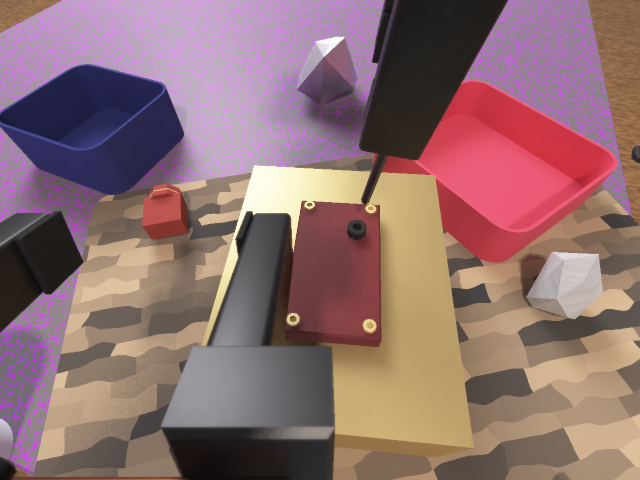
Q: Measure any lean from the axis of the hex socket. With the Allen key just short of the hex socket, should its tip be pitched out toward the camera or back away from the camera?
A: Out toward the camera
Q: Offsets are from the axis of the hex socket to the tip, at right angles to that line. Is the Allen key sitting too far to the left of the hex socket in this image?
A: No
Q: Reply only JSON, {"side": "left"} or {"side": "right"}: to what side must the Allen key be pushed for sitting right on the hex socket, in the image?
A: {"side": "left"}
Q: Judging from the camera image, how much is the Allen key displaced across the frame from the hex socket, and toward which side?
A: 2 mm toward the right
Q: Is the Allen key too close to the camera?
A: No.
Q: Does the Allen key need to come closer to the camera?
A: Yes.
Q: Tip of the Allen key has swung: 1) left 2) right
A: 1
